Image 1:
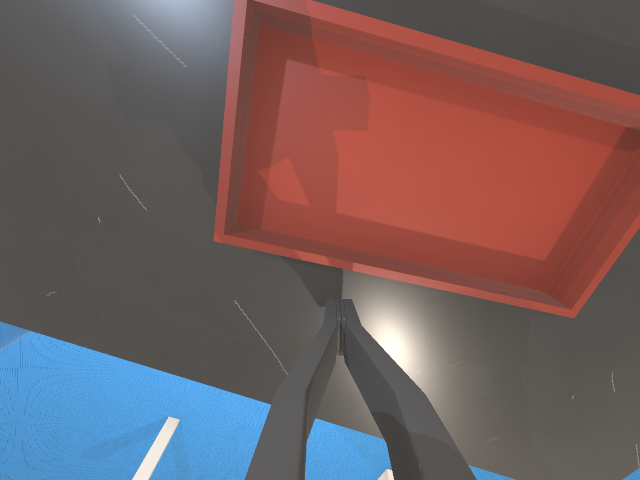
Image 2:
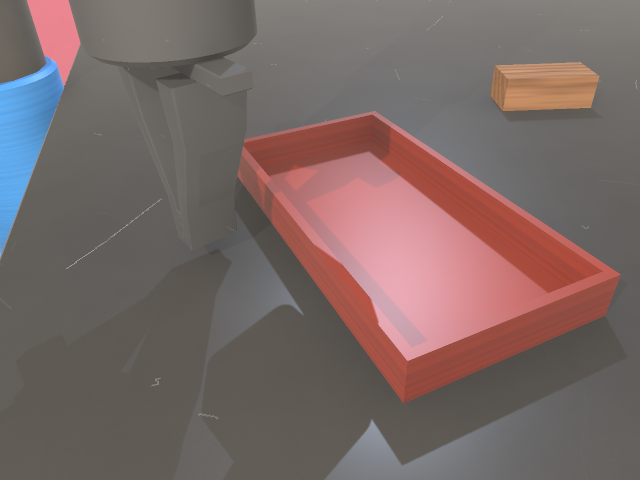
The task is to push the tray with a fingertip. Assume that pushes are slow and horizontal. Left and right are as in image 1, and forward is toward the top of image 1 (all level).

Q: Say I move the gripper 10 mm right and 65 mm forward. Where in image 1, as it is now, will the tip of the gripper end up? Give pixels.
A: [365, 191]

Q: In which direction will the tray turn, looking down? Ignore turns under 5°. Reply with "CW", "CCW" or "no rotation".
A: CW

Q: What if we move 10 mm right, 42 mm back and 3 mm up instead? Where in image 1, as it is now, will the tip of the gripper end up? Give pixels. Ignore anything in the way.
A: [354, 379]

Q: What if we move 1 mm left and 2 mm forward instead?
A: [336, 312]

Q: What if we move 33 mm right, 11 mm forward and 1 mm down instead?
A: [403, 298]
